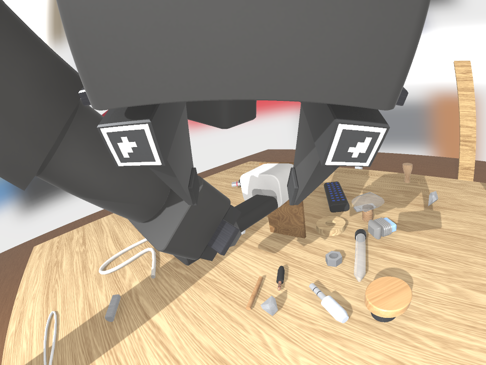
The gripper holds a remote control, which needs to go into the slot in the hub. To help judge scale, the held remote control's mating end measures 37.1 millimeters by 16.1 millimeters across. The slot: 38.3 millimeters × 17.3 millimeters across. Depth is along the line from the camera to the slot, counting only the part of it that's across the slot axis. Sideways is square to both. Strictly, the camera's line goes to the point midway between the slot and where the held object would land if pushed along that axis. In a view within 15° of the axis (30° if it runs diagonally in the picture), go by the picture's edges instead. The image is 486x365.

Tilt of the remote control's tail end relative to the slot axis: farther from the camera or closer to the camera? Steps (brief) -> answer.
If it were straight, the remote control would be seen about 42° from end-on
It's seen about 51° from end-on
Its tail end leans 51 - 42 = 9° farther from the camera, so its tip points closer to the camera
So: Farther
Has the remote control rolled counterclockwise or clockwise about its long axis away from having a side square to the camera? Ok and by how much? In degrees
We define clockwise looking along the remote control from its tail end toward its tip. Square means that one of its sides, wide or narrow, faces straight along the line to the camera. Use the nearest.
29 degrees clockwise
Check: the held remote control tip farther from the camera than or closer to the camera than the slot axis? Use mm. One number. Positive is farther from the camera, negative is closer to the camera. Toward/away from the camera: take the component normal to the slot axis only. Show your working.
Tip at (266, 201), slot at (263, 196)
Gap along the axis ≈ 14.3 mm
Pushed straight in, it lands at (272, 196)
Its miss has a component of 7.1 px closer to the camera
Scale that way ≈ 0.6 px/mm
Offset = 7.1 / 0.6 = 11.8 mm
So: -11.8
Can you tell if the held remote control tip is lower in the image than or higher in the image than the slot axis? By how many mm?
7.1 mm lower
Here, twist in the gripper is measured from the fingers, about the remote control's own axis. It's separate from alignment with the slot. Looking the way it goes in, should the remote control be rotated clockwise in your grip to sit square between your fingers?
Yes
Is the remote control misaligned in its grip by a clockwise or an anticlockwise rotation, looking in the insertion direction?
Anticlockwise
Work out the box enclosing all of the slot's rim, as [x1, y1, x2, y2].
[251, 189, 276, 203]
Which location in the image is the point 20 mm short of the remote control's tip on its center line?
(255, 208)
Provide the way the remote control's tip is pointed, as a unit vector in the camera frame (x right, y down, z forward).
[0.72, -0.36, 0.59]
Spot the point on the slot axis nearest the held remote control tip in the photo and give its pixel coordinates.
(257, 200)
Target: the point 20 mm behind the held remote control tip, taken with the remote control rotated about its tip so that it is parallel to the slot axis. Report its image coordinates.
(256, 208)
